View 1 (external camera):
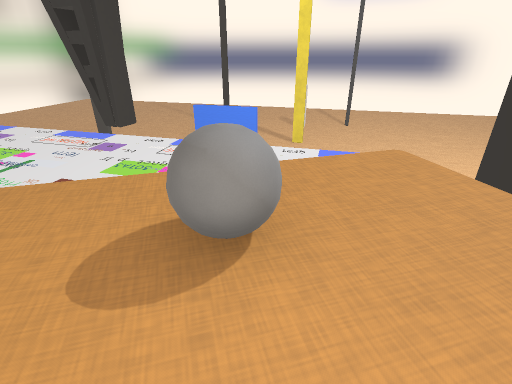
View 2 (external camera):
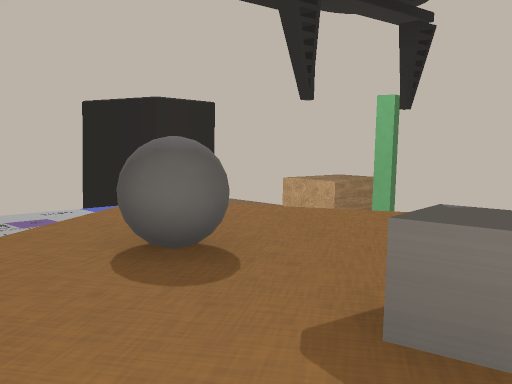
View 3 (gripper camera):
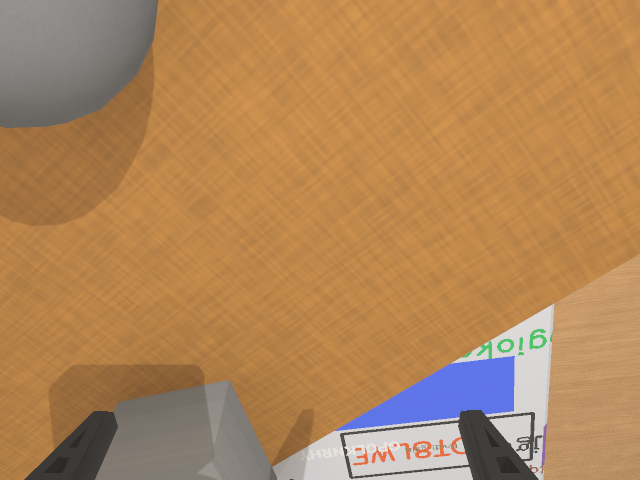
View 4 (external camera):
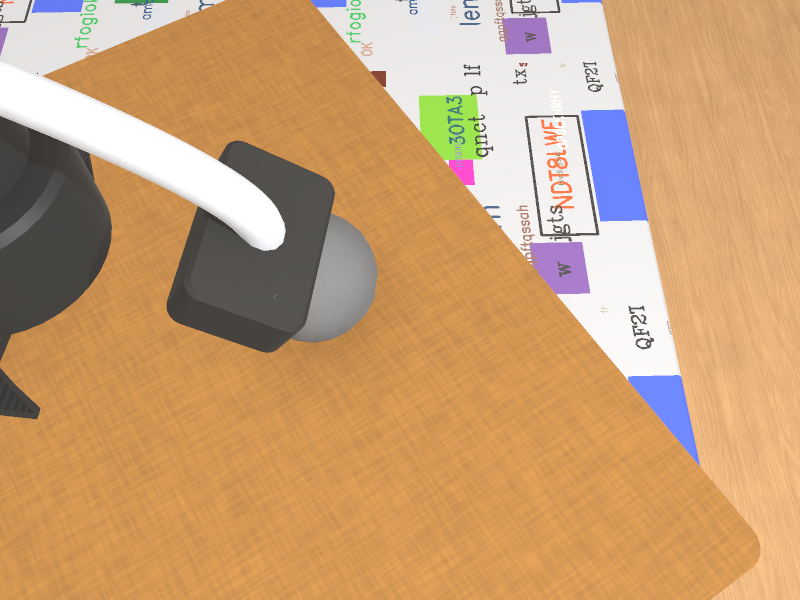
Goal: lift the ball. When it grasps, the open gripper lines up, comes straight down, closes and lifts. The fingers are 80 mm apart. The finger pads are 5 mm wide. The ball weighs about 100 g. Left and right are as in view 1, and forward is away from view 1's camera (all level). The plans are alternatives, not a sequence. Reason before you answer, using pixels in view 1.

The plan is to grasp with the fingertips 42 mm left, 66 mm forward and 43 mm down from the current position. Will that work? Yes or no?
Open fingertips: (113, 180) and (257, 212)
Their height above the table: 47 mm
Way in: clear.
Between the pads: nothing. They close 12 mm to the side of it.
Answer: No

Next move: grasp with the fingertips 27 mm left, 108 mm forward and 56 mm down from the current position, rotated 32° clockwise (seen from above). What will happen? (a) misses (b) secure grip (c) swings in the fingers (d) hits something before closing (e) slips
Open fingertips: (194, 164) and (258, 209)
Their height above the table: 34 mm
Way in: clear.
The fingers overlap it by 36 mm from their tips.
Width at the pads: 68 mm
Once gripped, the pads press on it head-on.
Weight: about 100 g
Center of mass: (225, 181), 3 mm horizontally from the middle of where it's gripped
The pads can hold that.
Answer: b
